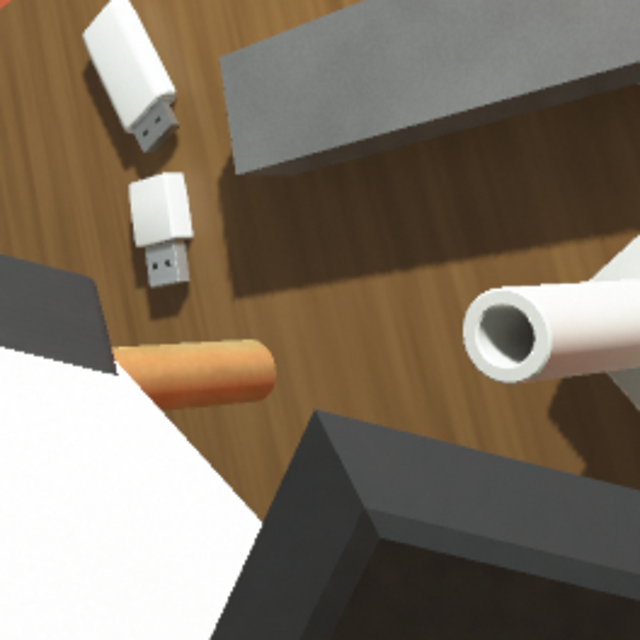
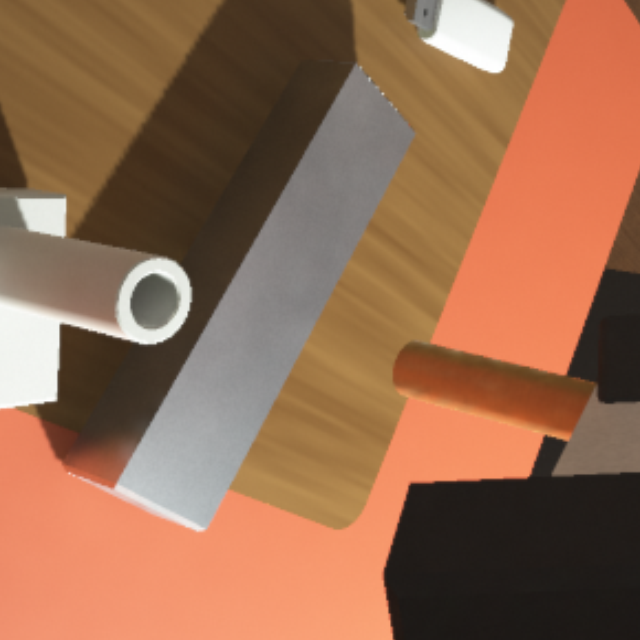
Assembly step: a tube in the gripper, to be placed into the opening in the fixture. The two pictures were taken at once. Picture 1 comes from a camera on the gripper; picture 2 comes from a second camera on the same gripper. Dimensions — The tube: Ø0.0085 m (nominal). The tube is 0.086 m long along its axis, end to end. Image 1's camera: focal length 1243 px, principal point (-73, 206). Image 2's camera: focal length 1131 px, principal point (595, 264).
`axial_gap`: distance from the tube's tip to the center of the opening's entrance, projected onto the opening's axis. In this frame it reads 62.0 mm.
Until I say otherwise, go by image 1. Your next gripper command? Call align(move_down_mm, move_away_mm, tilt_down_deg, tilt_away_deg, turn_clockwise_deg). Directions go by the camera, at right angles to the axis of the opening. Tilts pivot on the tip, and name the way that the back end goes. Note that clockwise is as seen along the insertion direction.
align(-1.4, 1.9, 1, 1, 0)
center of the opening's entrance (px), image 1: (504, 335)
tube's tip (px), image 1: (251, 370)
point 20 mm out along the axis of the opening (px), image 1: (428, 343)
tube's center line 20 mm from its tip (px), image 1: (143, 379)
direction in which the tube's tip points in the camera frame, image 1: [0.84, 0.02, 0.55]
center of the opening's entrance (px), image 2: (155, 300)
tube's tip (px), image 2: (411, 368)
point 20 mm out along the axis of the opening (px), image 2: (232, 317)
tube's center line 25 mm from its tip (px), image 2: (551, 404)
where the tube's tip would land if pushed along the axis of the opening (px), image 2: (144, 305)
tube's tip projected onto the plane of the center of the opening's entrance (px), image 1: (516, 343)
